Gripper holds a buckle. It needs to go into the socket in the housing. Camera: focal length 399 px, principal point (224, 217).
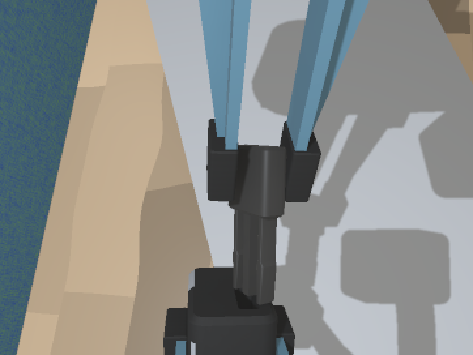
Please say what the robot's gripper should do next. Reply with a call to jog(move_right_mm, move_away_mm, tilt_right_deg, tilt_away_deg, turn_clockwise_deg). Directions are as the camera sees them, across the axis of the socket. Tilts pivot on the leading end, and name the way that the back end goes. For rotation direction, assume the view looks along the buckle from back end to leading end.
jog(-2.3, -0.2, 1, -3, 26)
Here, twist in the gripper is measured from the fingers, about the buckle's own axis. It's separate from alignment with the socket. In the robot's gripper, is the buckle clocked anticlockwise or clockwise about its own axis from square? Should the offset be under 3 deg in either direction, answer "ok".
Anticlockwise
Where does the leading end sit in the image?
(252, 294)
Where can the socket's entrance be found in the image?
(246, 295)
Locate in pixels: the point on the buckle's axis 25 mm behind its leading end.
(254, 223)
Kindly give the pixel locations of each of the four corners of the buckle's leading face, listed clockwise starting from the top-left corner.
(232, 287), (246, 284), (274, 301), (259, 305)
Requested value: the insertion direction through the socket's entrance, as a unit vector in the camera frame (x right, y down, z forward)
[-0.01, 0.97, 0.26]
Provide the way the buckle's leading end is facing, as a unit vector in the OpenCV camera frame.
[-0.01, 0.98, 0.22]
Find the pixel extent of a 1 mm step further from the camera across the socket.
1.3
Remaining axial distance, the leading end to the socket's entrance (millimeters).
1 mm
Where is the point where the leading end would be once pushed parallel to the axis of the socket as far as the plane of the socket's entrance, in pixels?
(252, 295)
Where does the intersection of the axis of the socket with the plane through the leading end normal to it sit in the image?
(246, 294)
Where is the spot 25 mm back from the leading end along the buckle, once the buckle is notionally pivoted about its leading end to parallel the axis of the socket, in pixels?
(255, 224)
